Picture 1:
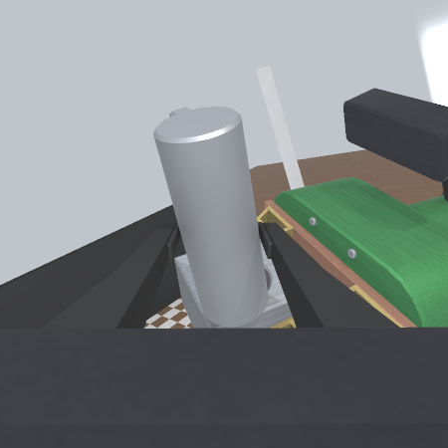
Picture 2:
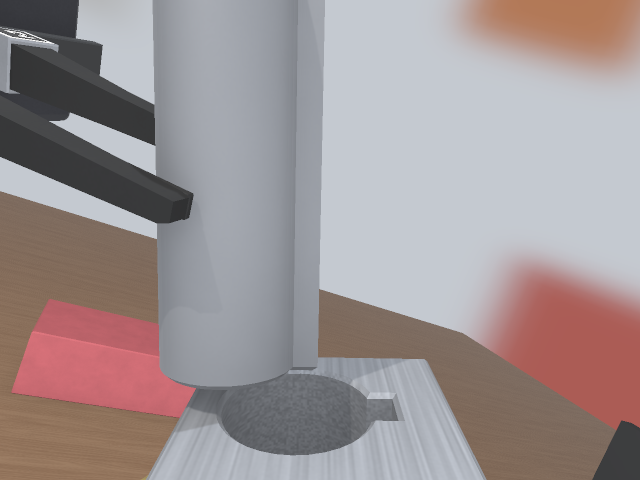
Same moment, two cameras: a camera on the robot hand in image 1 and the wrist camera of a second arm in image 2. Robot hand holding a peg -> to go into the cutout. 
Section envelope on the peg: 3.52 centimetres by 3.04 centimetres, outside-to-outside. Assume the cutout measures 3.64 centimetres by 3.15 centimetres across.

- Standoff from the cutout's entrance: 4 mm
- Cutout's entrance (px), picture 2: x=297, y=404
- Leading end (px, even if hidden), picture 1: x=234, y=300
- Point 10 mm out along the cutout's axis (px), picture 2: x=297, y=359
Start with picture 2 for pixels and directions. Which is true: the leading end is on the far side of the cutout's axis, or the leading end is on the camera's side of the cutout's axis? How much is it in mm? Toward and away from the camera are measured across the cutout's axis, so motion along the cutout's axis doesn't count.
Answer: Far side, 11 mm
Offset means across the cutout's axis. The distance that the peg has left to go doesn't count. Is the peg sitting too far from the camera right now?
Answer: Yes
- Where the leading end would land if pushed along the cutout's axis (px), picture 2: x=230, y=381
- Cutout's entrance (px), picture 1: x=238, y=278
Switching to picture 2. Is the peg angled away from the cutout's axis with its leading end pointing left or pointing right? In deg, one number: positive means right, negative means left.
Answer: -1
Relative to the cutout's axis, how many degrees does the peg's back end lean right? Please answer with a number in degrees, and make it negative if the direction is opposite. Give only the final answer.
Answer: 1
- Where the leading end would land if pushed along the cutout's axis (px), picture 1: x=235, y=307
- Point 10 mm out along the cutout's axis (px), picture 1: x=237, y=262
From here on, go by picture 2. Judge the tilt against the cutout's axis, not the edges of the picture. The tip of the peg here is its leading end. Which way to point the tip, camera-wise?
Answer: Away from the camera.
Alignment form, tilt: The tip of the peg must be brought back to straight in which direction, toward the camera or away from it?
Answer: The tip must be brought back 5° away from the camera.
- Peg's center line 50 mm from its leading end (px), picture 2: x=229, y=141
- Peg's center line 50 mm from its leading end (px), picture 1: x=215, y=207
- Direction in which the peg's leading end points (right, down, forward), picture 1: [0.17, 0.86, 0.47]
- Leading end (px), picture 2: x=229, y=364
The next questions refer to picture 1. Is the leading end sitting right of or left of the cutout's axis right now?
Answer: Left
